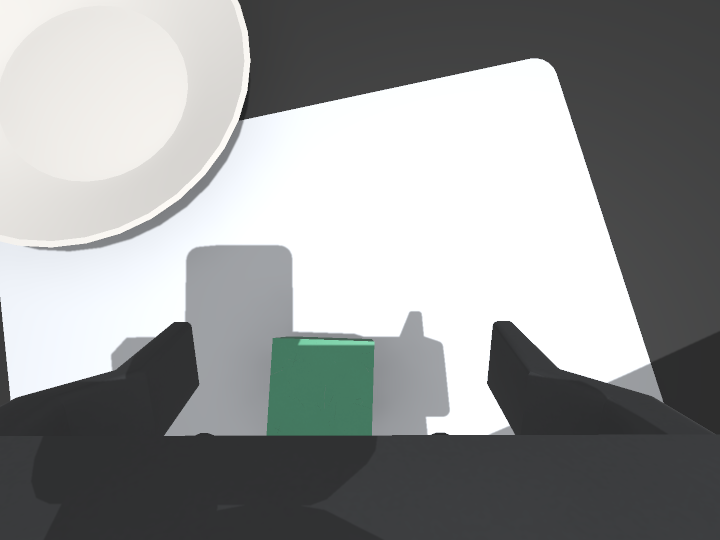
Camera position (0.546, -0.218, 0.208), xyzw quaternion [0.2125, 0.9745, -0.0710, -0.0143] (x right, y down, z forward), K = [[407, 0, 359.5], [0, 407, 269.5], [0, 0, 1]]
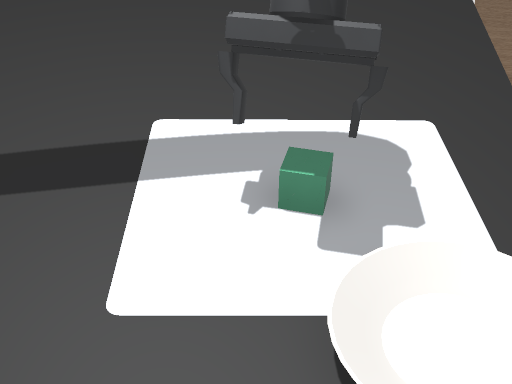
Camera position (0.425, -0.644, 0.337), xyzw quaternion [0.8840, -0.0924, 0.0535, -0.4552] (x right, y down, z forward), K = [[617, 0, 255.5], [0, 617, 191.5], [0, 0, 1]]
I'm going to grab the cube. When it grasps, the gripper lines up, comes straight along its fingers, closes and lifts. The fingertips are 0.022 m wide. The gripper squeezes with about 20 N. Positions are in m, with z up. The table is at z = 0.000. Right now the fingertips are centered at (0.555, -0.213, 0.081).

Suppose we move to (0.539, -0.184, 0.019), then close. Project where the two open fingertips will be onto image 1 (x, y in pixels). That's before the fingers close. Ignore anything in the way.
(305, 391) and (505, 391)

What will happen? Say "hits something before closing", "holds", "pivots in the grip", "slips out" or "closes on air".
hits something before closing

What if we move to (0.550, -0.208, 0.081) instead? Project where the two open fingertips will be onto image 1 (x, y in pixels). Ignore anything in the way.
(214, 364) and (509, 364)

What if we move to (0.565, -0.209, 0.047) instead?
(209, 372) and (442, 371)

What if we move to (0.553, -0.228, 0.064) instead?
(203, 311) and (458, 310)
